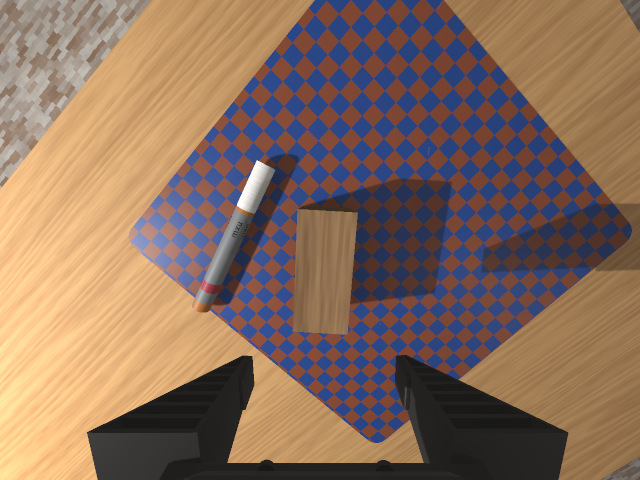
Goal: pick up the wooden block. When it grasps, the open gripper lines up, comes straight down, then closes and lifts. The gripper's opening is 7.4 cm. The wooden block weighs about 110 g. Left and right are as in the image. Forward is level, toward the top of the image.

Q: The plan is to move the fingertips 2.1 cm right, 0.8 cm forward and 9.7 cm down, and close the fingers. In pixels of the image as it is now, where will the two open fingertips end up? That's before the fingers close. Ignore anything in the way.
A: (306, 286) and (387, 285)

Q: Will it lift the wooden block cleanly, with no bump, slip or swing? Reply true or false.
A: false
